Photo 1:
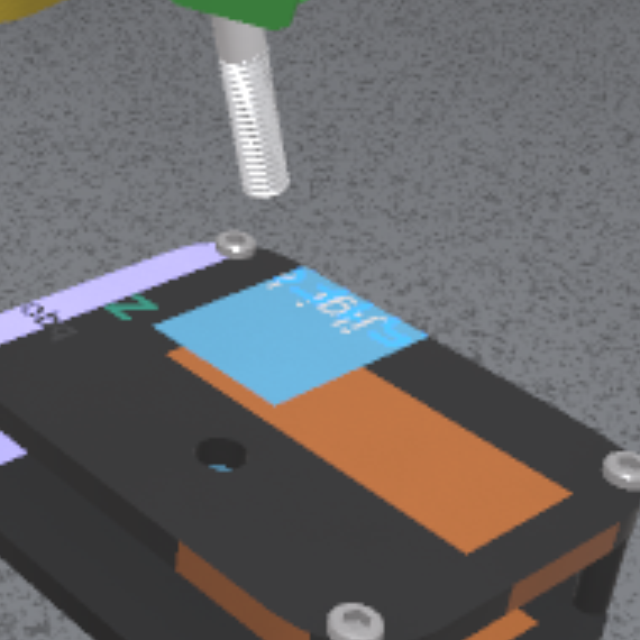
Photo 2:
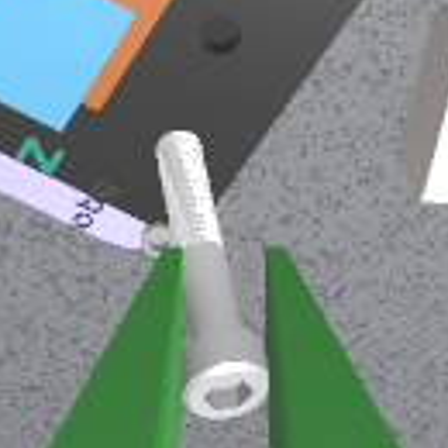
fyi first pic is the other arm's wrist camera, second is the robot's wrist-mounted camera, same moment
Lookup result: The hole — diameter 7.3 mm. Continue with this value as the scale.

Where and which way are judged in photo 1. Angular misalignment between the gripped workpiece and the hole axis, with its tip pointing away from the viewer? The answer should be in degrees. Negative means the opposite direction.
4.9
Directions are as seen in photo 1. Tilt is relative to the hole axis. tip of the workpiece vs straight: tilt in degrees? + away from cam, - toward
+4.9°
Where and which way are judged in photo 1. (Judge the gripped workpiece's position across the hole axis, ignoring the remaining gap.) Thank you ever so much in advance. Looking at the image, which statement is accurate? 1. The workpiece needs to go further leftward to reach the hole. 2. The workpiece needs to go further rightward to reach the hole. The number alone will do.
1
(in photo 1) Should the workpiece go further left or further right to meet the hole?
left
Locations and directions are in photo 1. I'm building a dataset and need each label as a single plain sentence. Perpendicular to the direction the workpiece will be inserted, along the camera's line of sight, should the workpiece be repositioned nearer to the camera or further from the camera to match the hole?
It should be repositioned nearer to the camera.
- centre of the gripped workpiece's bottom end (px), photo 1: (266, 187)
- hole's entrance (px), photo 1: (221, 453)
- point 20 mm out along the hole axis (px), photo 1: (237, 327)
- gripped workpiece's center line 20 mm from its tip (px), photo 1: (241, 44)
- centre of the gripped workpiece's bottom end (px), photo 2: (178, 145)
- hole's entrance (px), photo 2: (220, 34)
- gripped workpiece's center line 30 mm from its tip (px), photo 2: (217, 339)
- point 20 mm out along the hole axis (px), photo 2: (227, 88)
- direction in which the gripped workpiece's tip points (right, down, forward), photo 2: [-0.18, -0.57, 0.80]
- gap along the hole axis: 37 mm
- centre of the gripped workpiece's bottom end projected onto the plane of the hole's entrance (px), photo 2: (175, 35)
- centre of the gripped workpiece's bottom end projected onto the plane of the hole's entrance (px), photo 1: (236, 424)
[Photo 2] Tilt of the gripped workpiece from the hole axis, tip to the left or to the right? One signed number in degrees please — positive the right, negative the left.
-6.4
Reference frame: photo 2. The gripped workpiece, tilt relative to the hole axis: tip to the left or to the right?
left
